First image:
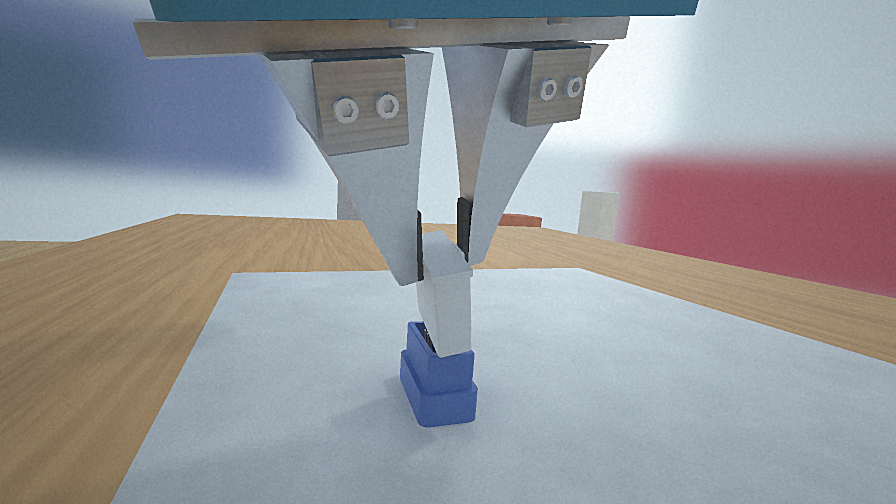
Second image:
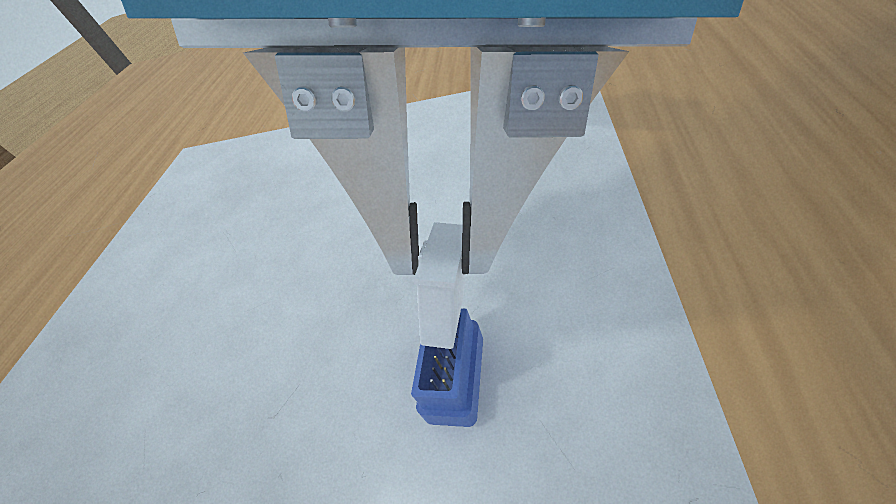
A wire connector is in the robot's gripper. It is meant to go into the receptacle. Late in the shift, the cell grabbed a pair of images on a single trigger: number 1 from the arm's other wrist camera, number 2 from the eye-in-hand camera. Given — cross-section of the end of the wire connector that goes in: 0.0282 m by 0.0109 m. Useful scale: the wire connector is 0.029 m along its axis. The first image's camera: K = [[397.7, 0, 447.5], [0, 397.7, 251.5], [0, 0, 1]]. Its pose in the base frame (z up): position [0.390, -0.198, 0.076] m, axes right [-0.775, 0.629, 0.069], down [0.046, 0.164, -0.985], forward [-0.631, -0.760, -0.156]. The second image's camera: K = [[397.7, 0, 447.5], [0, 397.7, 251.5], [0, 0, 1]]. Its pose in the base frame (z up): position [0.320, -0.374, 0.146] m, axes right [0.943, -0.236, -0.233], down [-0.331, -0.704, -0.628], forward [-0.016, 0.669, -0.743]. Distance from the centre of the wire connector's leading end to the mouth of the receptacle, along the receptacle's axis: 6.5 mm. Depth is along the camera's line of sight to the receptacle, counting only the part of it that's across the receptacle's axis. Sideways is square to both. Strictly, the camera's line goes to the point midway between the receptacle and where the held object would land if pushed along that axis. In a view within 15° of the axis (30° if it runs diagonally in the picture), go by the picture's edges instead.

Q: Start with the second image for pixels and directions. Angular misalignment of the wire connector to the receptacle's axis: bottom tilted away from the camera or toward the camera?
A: toward
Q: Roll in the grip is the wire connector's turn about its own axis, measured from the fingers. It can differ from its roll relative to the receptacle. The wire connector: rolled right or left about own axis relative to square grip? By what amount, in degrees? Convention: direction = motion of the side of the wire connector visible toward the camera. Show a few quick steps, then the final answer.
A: Across its bottom, its midline runs from (428, 314) to (459, 318)
Square in the fingers, that would run from (428, 316) to (459, 315)
So it's rolled about 11° left
Final answer: left, 11°
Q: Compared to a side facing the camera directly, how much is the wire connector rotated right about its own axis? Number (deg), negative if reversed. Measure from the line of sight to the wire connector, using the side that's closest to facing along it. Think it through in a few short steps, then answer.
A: Across its bottom, its midline runs from (428, 314) to (459, 318)
Square to the camera, that would run from (428, 316) to (459, 316)
So it's rolled about 10° left
Final answer: -10
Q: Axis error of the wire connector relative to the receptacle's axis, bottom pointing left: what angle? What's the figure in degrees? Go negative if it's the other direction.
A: 18
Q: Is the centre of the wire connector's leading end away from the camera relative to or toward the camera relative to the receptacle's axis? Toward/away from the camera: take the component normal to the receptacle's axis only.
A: away
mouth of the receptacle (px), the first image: (438, 335)
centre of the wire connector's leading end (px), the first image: (443, 327)
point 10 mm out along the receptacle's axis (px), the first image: (440, 309)
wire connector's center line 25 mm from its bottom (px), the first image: (439, 262)
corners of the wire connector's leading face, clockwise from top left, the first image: (417, 308), (446, 302), (472, 350), (439, 358)
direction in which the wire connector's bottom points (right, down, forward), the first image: [0.04, 0.89, 0.45]
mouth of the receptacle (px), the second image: (440, 349)
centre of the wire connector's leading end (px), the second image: (443, 316)
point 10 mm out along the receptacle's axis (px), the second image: (433, 335)
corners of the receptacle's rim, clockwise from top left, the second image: (430, 313), (461, 312), (451, 391), (417, 390)
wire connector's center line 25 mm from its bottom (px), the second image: (443, 259)
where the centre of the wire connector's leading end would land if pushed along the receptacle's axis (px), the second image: (448, 325)
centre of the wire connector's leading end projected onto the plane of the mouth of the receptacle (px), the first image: (441, 346)
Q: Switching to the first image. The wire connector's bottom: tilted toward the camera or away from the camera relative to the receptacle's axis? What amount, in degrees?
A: away, 18°
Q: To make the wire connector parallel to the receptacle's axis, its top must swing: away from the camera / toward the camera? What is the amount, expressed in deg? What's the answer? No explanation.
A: away, 18°
